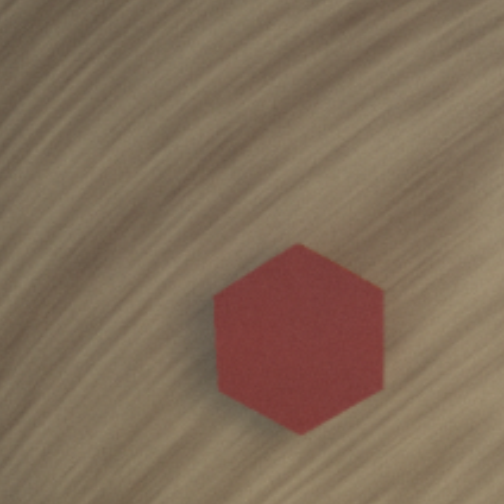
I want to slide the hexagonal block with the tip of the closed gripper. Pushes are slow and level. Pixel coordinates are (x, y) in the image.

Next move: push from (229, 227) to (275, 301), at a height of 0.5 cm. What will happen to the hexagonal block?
It slides along with almost no turn.
